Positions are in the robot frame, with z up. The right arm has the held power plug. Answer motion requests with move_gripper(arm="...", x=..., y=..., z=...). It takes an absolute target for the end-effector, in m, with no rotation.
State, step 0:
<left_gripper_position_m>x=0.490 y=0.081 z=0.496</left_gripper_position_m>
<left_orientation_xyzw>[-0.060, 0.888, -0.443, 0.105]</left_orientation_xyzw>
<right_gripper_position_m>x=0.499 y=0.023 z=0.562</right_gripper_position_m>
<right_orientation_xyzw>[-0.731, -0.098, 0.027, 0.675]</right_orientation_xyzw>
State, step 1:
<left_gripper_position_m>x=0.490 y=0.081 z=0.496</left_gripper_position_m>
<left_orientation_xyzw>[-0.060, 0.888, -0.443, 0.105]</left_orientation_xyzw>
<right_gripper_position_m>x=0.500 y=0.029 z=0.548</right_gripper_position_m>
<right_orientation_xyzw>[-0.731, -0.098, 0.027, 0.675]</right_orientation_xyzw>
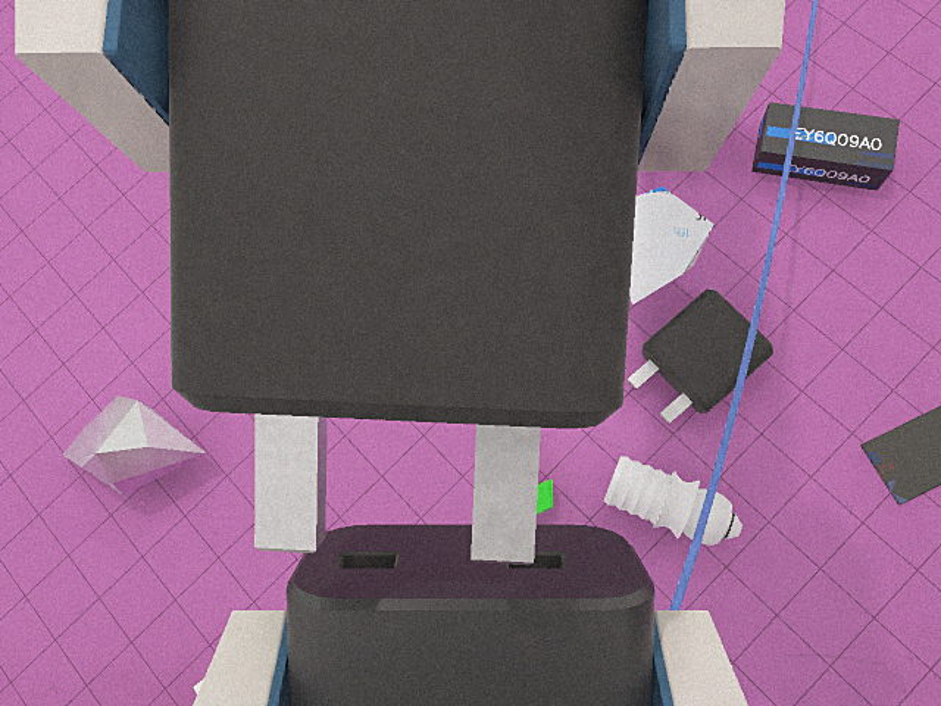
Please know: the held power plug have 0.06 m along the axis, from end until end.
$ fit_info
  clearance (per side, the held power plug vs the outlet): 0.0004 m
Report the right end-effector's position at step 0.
x=0.499 y=0.023 z=0.562
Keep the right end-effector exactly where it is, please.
move_gripper(arm="right", x=0.500, y=0.029, z=0.548)
